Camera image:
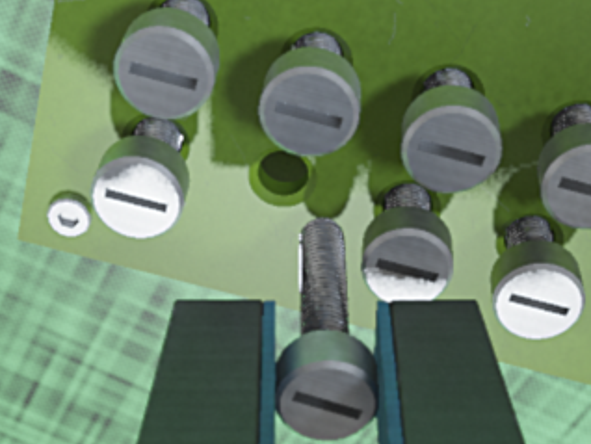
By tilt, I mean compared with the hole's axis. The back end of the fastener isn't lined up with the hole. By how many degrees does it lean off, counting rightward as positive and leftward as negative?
+4°

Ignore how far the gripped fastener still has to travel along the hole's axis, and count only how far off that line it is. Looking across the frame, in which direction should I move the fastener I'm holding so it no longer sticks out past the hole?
To the left.

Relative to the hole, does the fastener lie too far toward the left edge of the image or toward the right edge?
It lies too far toward the right edge.

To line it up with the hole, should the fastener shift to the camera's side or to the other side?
the camera's side

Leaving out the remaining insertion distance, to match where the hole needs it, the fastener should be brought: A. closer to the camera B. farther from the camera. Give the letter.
A

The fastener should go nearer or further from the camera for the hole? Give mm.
Nearer, 4.2 mm.
